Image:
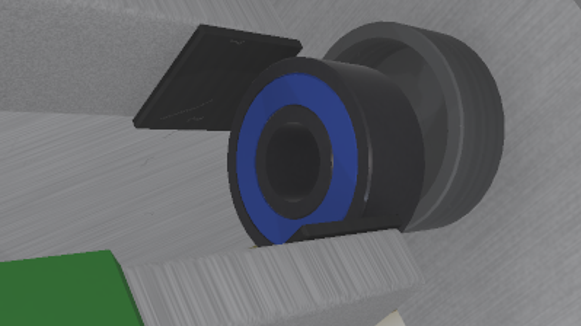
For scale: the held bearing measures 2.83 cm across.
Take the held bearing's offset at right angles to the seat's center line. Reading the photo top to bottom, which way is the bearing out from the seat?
Toward the bottom
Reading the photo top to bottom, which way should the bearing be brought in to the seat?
Toward the top
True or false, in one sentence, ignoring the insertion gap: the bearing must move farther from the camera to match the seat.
True, it must move farther from the camera.
